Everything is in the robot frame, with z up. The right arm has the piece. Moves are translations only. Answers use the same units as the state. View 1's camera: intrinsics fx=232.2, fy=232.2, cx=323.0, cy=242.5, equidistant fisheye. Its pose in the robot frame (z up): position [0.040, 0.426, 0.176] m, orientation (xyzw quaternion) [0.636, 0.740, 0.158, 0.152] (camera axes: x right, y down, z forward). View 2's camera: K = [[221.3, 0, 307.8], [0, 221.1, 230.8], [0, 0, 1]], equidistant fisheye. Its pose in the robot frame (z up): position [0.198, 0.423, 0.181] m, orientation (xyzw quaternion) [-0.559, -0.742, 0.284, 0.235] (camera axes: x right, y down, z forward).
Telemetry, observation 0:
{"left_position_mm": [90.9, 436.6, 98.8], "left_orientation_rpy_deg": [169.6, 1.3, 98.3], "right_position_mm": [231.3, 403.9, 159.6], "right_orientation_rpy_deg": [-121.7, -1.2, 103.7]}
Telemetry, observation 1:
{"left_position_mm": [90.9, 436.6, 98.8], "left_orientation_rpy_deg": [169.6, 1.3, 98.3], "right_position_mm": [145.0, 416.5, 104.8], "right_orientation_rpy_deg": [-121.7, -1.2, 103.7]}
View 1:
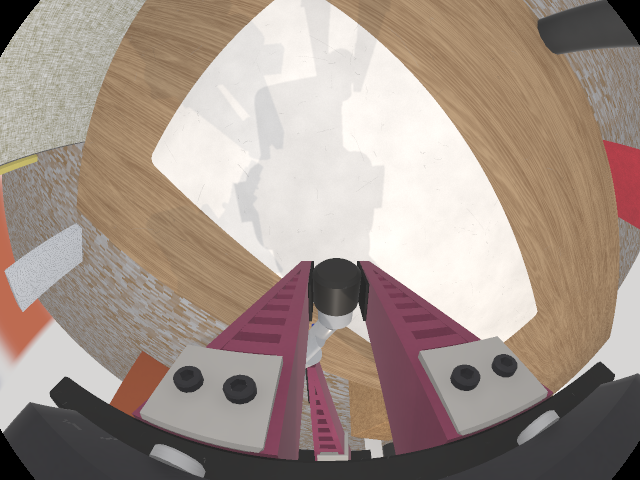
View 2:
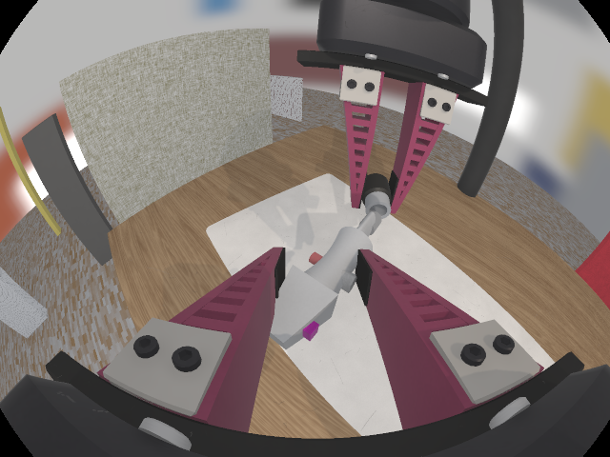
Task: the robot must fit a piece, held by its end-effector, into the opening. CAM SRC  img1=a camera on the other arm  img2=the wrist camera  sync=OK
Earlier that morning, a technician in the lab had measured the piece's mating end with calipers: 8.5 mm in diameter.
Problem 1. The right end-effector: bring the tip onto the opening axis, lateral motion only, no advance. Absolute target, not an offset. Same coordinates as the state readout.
[144.7, 418.7, 105.2]
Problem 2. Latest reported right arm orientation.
[-121.7, -1.2, 103.7]
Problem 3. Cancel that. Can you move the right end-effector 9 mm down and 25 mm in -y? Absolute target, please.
[145.0, 391.5, 95.8]
